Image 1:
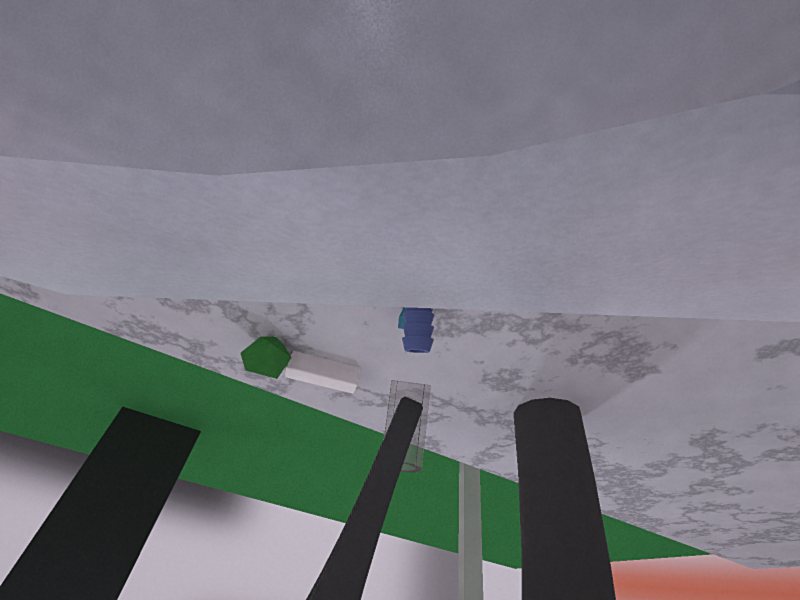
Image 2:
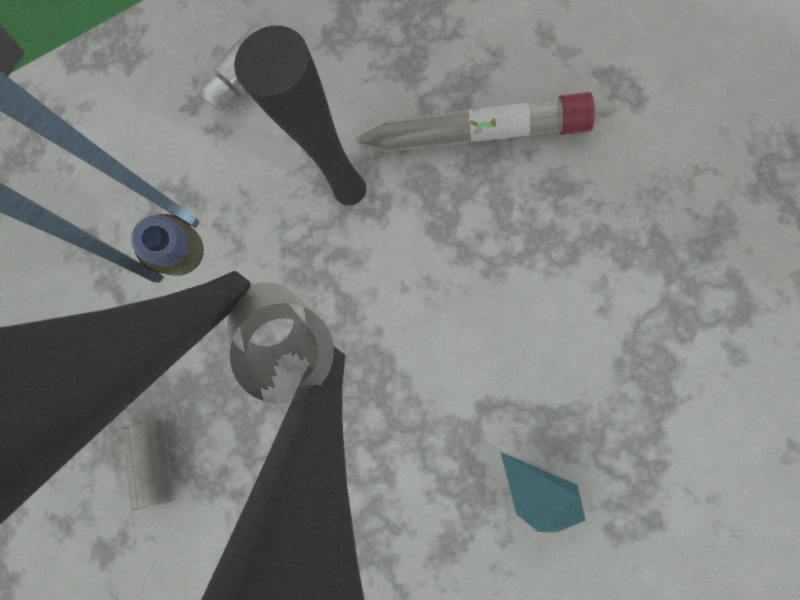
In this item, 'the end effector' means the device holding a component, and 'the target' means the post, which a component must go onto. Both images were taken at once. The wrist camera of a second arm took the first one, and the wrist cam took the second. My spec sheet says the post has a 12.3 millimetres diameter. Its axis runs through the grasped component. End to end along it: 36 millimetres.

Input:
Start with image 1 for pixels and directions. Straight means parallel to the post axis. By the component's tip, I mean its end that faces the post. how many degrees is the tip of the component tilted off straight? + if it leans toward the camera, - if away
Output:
+5°

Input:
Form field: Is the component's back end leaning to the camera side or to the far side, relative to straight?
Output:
The back end leans 5° to the far side.

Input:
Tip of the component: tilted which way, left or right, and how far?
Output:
4° to the right

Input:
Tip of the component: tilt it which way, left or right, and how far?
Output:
4° to the left

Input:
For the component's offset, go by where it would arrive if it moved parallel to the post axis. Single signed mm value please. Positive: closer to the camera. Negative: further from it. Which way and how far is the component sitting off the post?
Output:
-32.1
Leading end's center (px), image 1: (411, 382)
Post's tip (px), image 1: (417, 351)
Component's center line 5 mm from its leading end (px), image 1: (409, 393)
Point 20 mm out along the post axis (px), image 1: (414, 406)
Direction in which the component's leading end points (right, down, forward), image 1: [0.12, -0.97, 0.20]
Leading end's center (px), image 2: (266, 320)
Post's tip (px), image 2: (155, 238)
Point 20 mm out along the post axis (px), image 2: (142, 231)
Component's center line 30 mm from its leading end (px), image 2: (279, 346)
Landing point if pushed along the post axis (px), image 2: (264, 317)
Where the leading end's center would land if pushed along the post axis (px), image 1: (412, 361)

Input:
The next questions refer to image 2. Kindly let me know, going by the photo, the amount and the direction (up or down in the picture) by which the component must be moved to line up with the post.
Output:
Up, 19.5 mm

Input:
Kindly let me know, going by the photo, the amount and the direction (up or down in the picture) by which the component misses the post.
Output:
Down, 19.5 mm
